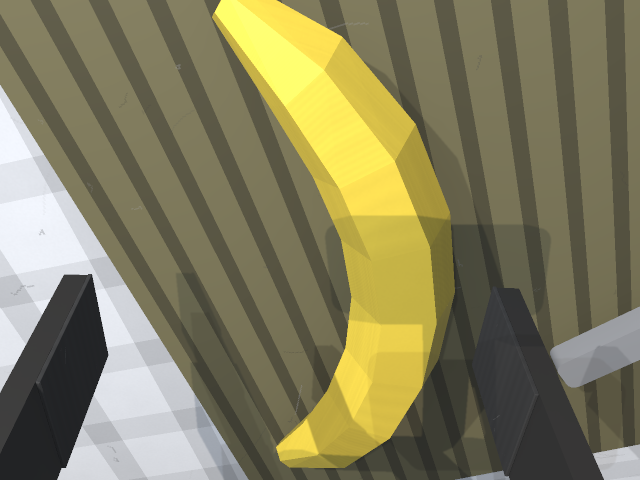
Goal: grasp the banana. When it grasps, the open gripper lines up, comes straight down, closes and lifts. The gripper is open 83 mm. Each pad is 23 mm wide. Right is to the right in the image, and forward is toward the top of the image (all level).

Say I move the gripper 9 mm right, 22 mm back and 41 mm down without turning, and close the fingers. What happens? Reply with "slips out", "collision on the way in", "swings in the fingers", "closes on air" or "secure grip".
secure grip

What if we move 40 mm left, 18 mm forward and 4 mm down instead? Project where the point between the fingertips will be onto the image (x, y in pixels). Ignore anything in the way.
(98, 244)

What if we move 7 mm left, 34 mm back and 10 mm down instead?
(271, 390)
